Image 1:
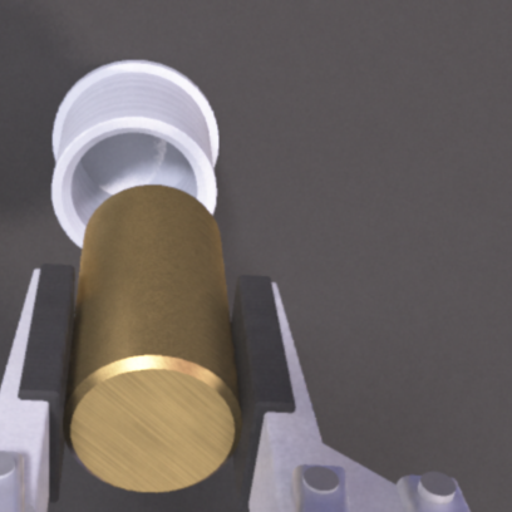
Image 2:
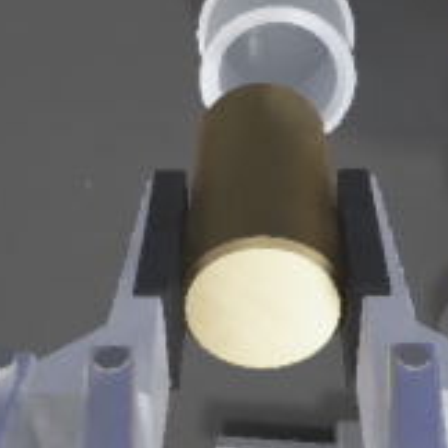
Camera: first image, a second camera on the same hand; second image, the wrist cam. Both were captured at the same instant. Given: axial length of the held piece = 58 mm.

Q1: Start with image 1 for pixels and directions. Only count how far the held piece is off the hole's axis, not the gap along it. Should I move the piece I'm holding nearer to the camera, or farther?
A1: I should move it farther.
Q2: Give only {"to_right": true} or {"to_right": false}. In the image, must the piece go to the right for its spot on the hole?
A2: {"to_right": false}
